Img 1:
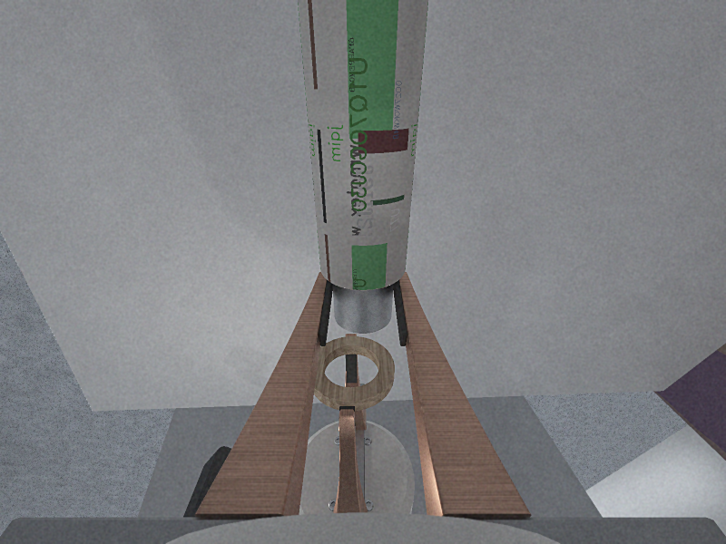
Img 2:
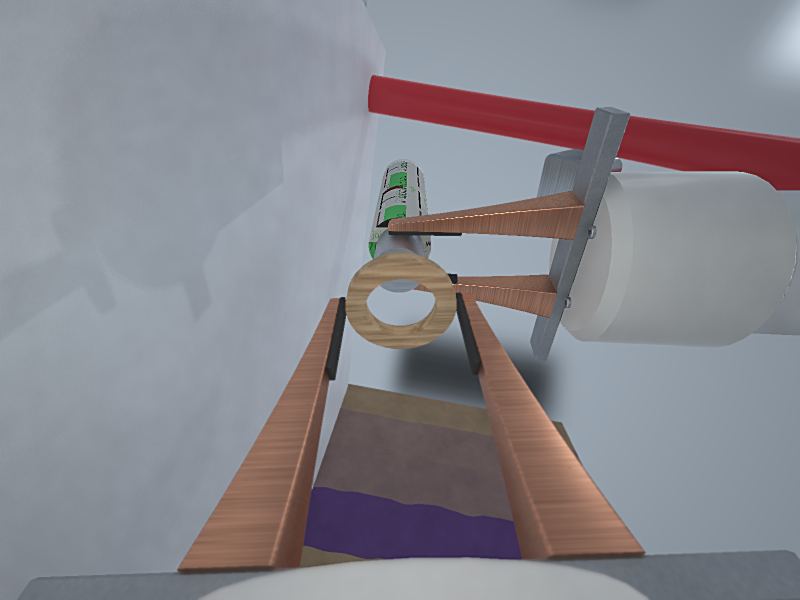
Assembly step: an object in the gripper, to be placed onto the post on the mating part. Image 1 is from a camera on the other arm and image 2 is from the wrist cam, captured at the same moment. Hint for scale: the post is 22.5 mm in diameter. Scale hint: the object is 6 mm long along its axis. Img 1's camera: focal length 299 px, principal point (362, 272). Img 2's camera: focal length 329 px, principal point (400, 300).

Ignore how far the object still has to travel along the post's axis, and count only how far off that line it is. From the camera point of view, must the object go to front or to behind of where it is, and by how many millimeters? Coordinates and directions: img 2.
To behind, 5.1 mm
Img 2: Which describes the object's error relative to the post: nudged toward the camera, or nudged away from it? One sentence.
It's nudged toward the camera.
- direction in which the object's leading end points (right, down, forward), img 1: [0.00, -0.88, -0.48]
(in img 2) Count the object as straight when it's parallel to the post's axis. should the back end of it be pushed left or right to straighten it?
left
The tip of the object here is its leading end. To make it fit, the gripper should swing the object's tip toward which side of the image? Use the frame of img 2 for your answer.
Right
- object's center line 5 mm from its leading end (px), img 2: (401, 308)
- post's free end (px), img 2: (398, 271)
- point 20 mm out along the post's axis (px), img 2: (397, 299)
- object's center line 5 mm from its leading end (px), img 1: (351, 372)
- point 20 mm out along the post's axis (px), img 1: (362, 350)
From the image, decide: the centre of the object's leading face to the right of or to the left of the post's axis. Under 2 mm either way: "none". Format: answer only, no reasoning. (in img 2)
none
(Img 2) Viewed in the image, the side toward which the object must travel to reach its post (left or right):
Left
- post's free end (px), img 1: (362, 313)
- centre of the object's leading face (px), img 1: (351, 364)
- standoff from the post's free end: 26.9 mm
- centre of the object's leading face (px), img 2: (400, 299)
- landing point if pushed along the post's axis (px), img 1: (350, 316)
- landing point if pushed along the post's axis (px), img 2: (402, 261)
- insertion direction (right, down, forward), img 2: [0.02, -0.60, 0.80]
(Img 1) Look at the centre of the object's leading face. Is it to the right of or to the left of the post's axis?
left
